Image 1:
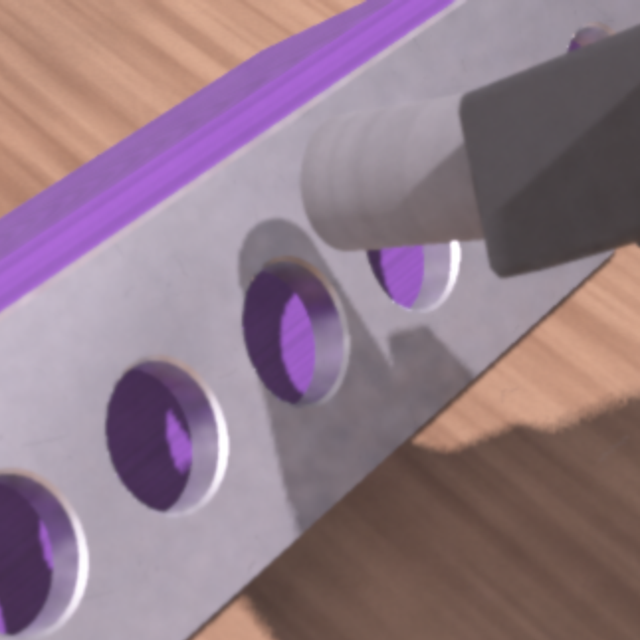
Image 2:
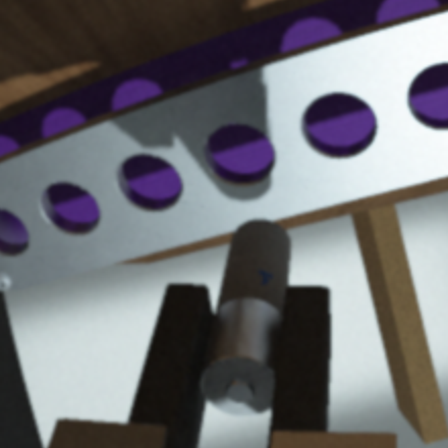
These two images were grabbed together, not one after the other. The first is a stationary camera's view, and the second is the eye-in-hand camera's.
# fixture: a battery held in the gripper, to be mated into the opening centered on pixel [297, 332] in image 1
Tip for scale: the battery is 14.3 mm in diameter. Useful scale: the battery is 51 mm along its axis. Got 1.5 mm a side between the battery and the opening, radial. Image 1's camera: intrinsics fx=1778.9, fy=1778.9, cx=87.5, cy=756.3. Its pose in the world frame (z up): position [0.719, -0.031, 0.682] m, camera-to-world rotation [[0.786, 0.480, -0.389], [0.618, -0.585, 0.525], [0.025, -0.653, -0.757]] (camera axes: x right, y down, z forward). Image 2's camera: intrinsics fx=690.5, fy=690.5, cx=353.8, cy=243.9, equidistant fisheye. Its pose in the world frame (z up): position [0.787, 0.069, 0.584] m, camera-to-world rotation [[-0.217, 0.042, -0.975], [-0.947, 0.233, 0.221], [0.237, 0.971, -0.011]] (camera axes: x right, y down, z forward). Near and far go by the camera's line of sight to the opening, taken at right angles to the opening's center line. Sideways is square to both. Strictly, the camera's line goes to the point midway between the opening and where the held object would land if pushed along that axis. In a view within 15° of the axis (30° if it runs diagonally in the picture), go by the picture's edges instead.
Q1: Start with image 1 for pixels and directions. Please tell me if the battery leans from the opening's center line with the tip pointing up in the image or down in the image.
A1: up
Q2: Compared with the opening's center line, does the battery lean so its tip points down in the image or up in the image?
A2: up
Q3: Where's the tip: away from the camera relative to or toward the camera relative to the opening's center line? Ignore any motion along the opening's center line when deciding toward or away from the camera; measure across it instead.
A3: toward
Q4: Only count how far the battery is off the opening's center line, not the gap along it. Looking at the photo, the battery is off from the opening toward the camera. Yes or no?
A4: Yes
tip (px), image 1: (344, 183)
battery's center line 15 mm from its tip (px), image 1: (451, 170)
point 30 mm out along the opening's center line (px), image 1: (498, 273)
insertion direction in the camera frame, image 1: [-0.62, 0.02, 0.78]
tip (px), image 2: (261, 245)
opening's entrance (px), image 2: (238, 155)
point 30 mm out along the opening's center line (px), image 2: (218, 232)
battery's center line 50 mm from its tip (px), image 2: (240, 388)
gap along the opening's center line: 17.5 mm
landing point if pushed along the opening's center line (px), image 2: (269, 200)
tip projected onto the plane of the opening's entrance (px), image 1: (233, 225)
